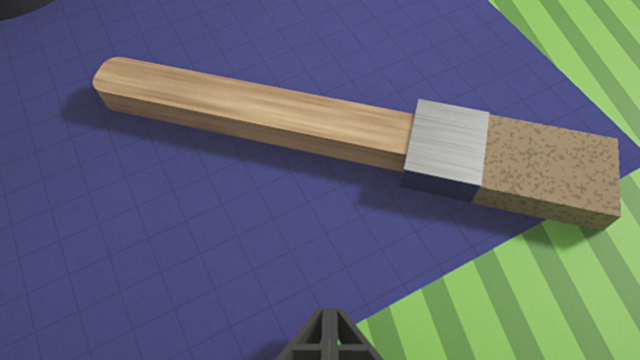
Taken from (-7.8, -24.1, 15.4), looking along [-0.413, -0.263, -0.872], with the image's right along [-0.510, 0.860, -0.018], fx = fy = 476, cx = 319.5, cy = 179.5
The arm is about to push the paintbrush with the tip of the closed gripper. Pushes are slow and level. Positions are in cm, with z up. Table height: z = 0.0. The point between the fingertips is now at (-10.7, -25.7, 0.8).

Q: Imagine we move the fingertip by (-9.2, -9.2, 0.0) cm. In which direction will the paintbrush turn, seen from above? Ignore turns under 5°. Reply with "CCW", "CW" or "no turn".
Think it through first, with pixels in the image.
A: The push goes from (329, 321) to (252, 24).
In the image, it goes mostly up.
The center of mass is at (372, 135).
The push's line passes left of the center of mass.
Pushing up, left of the center of mass, turns it clockwise.
Answer: CW

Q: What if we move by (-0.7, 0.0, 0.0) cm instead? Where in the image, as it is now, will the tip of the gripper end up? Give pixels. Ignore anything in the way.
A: (341, 300)

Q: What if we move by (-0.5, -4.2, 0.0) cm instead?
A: (227, 243)
